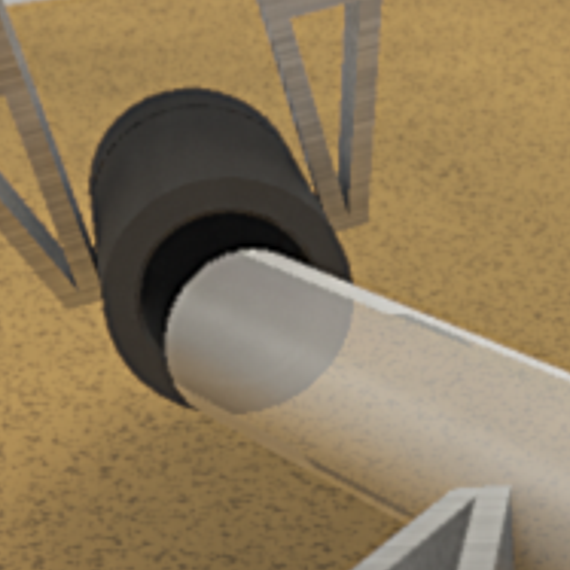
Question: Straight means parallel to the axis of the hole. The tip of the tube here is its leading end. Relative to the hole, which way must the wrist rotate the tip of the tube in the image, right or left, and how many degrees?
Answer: Right, 22.7 degrees

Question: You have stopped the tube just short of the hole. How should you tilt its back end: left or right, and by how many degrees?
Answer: Left, 22.7°
